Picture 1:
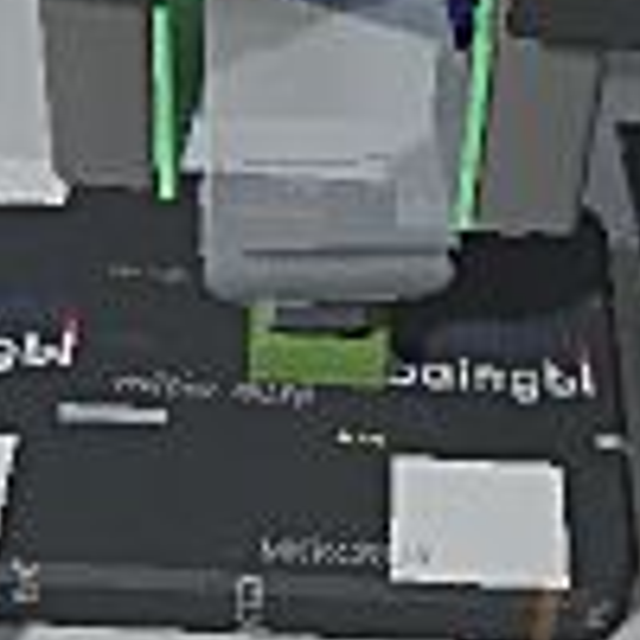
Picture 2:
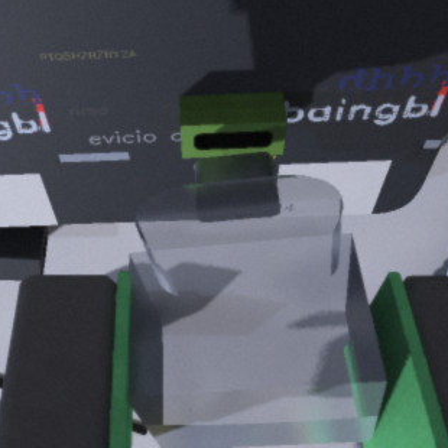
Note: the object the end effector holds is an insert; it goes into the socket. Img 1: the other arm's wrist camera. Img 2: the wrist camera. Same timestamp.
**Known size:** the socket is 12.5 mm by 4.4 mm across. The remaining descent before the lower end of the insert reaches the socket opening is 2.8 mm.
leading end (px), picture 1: (319, 317)
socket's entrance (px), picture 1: (320, 323)
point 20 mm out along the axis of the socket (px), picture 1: (326, 196)
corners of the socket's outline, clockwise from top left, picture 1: (270, 308), (371, 314), (370, 339), (268, 333)
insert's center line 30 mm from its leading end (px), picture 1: (328, 111)
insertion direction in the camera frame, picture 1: [-0.09, 0.65, 0.75]
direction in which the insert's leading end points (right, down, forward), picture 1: [-0.08, 0.67, 0.74]
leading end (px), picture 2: (233, 162)
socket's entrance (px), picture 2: (233, 140)
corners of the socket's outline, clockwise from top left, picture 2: (193, 133), (273, 130), (271, 147), (193, 150)
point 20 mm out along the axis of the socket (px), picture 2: (244, 256)
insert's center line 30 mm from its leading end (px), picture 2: (252, 355)
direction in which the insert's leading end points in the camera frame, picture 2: [0.00, -0.74, 0.67]
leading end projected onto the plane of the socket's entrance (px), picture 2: (232, 148)
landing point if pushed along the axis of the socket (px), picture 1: (319, 334)

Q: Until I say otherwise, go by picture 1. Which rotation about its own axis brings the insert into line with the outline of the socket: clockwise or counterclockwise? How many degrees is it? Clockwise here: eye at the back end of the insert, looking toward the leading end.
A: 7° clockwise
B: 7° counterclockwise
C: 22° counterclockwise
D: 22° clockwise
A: A

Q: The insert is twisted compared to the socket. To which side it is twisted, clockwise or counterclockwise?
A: Counterclockwise

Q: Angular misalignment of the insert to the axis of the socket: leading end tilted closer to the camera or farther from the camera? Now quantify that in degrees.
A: closer, 1°

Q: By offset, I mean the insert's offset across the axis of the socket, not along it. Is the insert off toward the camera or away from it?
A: toward

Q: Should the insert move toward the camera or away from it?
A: away

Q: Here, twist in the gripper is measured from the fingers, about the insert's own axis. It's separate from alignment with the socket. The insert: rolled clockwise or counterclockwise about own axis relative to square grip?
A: counterclockwise

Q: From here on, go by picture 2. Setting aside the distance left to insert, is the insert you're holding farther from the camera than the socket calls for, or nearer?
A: Farther
